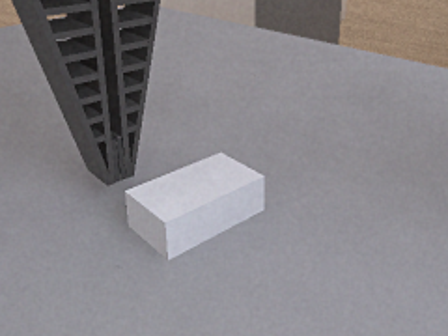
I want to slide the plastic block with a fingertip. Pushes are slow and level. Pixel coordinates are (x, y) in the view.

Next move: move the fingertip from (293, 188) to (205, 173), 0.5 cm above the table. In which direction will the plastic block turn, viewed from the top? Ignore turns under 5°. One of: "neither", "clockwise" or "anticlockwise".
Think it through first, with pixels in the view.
In the view, it goes mostly left.
The center of mass is at (197, 200). Projected to the push's height, it's at (197, 207).
The push's line passes above the center of mass.
Pushing left, above the center of mass, turns it counterclockwise.
Answer: anticlockwise
